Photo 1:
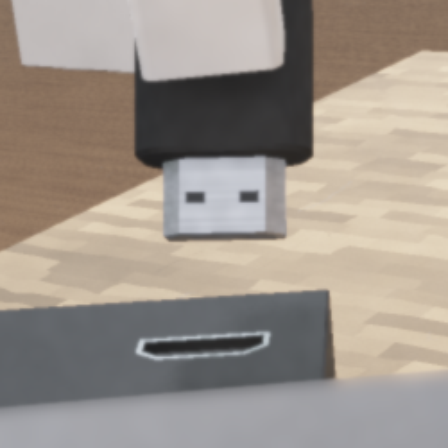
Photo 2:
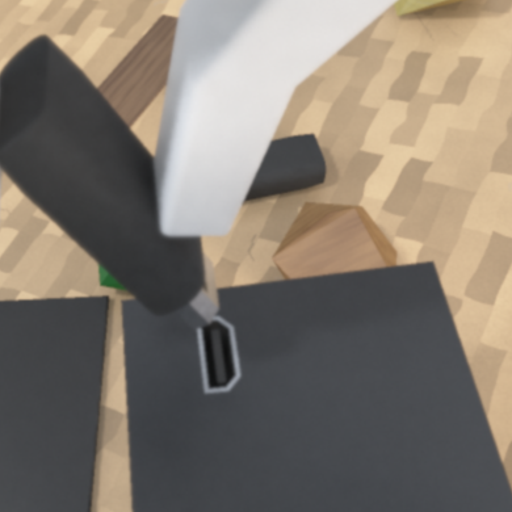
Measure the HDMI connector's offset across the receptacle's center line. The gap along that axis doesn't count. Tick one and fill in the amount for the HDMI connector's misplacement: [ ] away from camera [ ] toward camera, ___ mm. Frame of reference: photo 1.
Away from camera, 1 mm
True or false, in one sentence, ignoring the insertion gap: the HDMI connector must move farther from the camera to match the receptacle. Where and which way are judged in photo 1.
False, it must not move farther from the camera.
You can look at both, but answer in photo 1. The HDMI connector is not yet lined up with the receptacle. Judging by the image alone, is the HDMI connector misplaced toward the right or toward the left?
Toward the right
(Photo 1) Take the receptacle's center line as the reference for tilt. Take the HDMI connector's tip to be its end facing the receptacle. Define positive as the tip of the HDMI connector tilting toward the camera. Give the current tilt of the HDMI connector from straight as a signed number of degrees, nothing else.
28
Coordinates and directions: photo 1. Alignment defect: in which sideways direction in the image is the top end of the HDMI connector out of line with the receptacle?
Right
